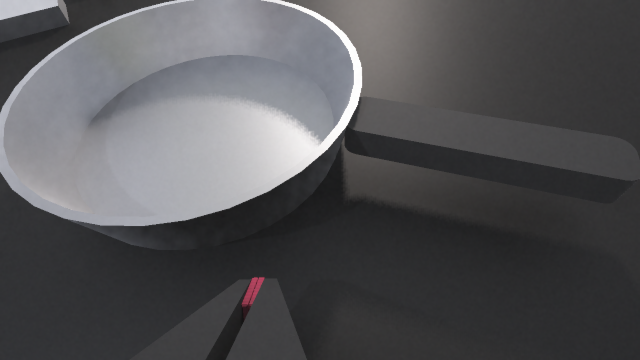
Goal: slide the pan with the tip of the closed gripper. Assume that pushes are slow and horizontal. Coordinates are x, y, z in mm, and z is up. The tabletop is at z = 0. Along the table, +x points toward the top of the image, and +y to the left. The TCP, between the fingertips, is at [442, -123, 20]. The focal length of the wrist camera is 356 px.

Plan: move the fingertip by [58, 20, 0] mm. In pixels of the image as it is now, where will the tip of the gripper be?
[229, 162]

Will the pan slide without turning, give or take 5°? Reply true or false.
true
